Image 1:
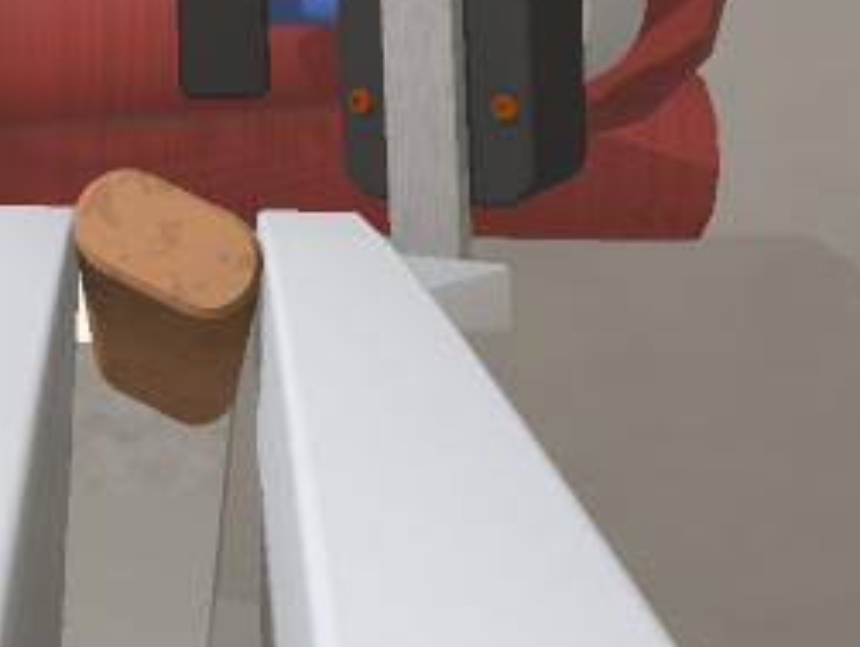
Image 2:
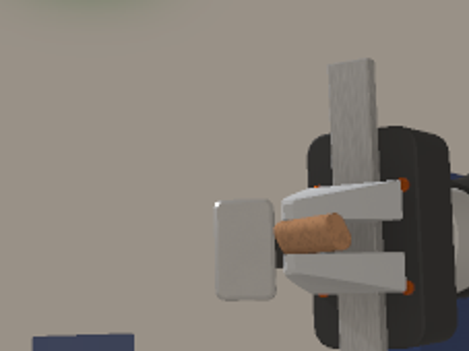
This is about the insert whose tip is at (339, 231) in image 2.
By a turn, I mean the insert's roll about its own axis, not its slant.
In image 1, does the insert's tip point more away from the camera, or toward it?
away
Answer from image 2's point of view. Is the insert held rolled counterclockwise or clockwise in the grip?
counterclockwise
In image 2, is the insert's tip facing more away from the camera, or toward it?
toward
